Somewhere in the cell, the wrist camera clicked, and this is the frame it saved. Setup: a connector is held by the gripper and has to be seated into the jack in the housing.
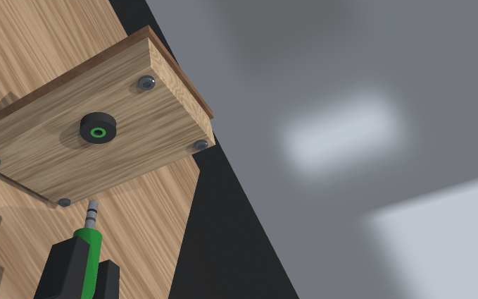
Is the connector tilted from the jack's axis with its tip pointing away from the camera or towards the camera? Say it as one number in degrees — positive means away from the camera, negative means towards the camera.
8
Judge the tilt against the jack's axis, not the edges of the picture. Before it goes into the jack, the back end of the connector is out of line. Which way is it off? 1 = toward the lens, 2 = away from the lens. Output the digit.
1
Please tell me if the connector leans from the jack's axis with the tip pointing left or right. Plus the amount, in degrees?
right, 7°
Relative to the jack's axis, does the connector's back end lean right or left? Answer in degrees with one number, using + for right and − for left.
-7
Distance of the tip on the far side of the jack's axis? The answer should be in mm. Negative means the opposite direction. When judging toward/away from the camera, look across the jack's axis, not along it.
1.4
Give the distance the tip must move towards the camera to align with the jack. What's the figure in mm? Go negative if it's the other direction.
1.4
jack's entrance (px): (98, 132)
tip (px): (93, 201)
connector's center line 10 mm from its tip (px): (89, 225)
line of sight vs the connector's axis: 53°
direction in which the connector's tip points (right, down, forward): [0.00, -0.65, 0.76]
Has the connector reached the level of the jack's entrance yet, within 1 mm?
no
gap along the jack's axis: 31.6 mm
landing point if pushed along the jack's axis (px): (96, 134)
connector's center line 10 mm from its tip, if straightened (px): (92, 227)
